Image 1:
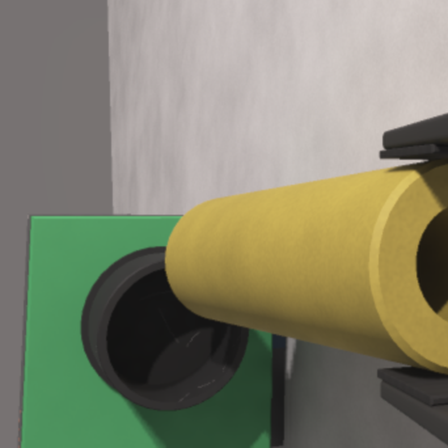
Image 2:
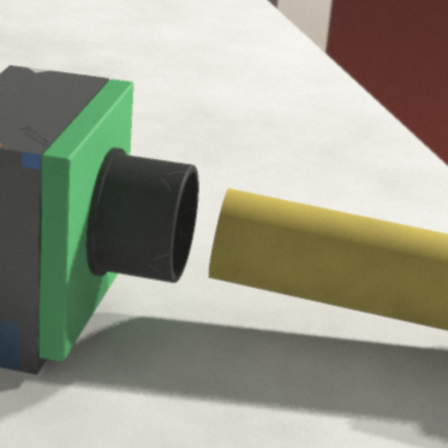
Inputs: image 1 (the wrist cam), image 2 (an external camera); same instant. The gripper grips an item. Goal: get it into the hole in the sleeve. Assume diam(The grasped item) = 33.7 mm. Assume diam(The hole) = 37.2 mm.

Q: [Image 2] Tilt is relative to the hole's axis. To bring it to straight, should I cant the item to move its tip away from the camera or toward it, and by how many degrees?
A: Tip away from the camera, 4°
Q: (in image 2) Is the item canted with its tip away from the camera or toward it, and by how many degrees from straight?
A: Tip toward the camera, 4°
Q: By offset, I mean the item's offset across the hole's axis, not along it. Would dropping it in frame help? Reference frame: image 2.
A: No
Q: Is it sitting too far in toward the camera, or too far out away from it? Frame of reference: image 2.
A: Too far out away from it
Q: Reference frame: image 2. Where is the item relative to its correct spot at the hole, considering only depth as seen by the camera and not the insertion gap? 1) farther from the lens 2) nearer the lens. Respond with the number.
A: 1
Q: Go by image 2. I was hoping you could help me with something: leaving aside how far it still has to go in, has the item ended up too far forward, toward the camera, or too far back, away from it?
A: back
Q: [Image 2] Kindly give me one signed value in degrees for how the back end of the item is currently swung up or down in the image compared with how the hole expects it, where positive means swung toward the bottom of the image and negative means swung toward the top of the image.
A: +3°
